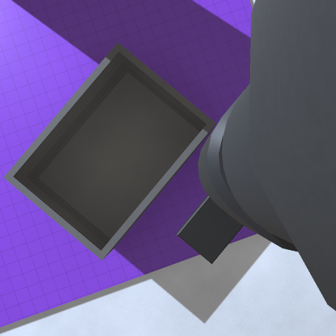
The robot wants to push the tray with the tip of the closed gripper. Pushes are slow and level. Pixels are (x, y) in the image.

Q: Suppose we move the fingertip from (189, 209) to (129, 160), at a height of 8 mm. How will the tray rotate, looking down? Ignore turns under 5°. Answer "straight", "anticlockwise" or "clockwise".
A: straight
